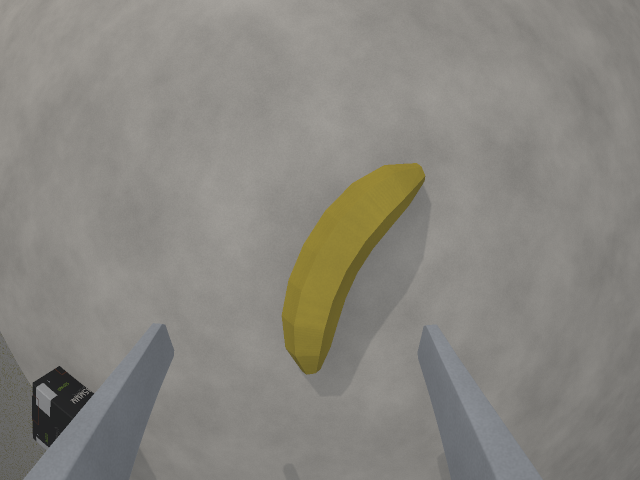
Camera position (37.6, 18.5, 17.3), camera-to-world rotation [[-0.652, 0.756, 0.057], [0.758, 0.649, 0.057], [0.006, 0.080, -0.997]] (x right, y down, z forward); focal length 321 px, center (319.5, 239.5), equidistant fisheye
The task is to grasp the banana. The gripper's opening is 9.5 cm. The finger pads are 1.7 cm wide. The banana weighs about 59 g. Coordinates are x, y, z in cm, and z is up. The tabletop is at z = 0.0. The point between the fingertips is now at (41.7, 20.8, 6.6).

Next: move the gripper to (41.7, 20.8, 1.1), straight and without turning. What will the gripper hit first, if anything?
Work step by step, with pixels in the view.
Path of the gripper's tip: (291, 343) to (299, 302)
Height above the table: 6.6 cm to 1.1 cm
Nothing is in the way.
Answer: Nothing

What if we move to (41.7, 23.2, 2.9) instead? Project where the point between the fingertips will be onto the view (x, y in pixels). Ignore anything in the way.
(337, 345)

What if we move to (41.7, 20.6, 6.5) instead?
(287, 339)

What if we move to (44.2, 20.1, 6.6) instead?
(237, 377)
